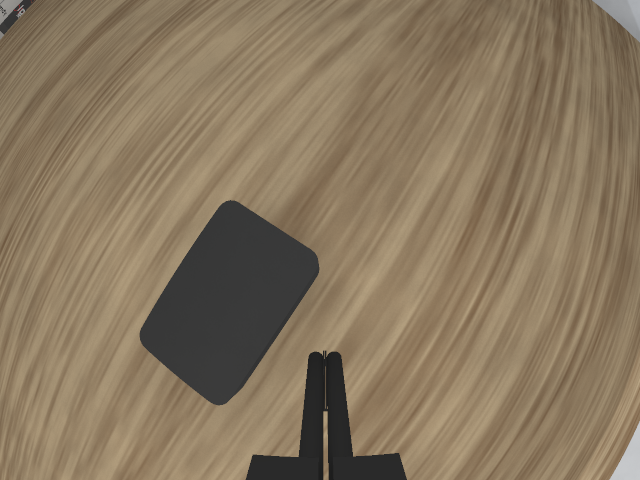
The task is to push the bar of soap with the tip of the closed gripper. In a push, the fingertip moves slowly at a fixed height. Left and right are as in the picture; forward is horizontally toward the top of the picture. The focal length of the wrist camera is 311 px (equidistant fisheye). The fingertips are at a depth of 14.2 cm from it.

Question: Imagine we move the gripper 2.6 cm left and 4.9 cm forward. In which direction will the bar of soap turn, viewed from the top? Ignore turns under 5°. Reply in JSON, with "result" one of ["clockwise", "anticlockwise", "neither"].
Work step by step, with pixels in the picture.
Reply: The push goes from (325, 370) to (272, 271).
In the picture, it goes mostly up.
The center of mass is at (229, 303).
The push's line passes right of the center of mass.
Pushing up, right of the center of mass, turns it counterclockwise.
Answer: {"result": "anticlockwise"}

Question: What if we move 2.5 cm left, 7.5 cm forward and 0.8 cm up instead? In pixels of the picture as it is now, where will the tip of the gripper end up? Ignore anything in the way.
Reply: (274, 217)

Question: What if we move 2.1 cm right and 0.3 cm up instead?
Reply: (369, 371)

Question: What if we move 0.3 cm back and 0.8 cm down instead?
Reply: (325, 372)

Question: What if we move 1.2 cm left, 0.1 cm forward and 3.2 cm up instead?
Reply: (294, 384)

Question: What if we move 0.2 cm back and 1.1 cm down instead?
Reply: (325, 369)

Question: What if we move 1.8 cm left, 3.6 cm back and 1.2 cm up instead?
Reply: (286, 444)

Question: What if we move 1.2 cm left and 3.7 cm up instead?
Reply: (293, 390)
